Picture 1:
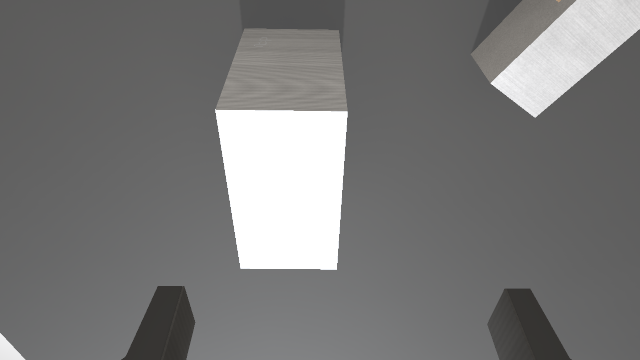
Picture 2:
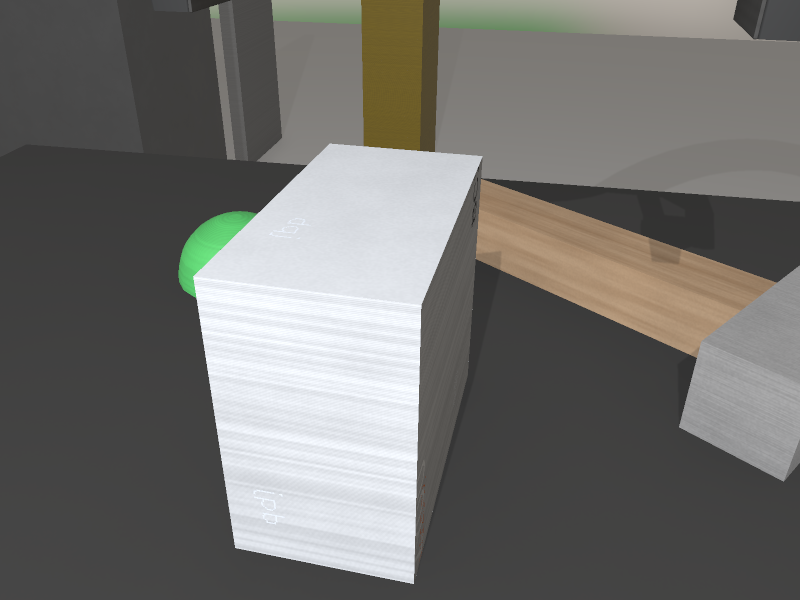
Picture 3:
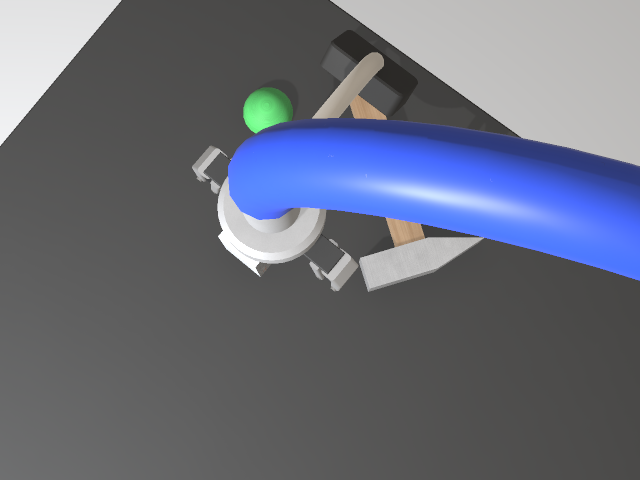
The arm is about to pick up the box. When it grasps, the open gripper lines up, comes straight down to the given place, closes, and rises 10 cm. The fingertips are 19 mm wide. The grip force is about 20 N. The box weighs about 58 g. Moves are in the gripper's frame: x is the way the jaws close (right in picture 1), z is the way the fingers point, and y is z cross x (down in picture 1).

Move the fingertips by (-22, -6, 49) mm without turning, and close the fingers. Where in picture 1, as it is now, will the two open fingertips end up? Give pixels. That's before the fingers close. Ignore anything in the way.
(160, 187) and (404, 190)

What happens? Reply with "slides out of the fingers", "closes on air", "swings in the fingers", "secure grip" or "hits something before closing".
secure grip
